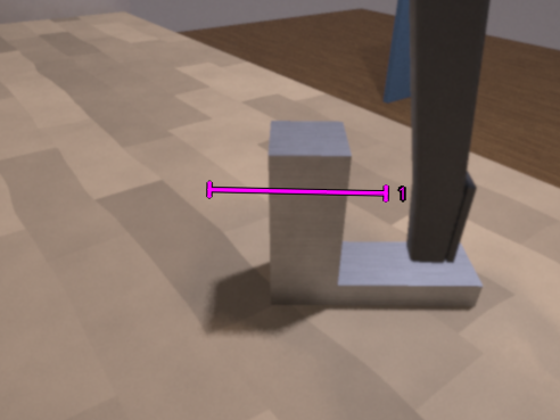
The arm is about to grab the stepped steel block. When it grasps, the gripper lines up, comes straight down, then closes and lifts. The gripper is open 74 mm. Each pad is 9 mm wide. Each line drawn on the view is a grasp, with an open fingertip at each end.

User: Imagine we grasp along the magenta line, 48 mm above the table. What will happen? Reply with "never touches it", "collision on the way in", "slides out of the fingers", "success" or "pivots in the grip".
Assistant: success
